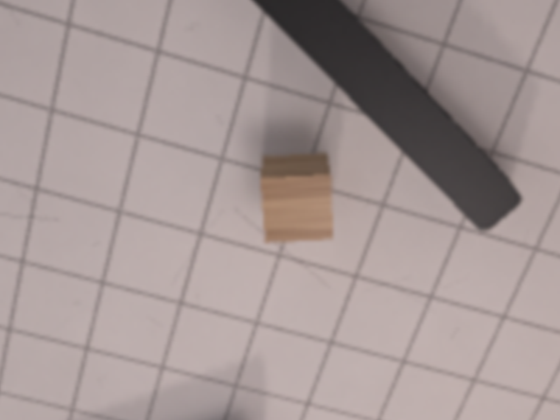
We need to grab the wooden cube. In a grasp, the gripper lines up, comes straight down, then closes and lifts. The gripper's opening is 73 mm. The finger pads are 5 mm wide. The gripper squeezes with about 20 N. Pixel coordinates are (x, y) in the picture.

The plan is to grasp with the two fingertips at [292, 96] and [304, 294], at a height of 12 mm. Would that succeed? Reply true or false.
true
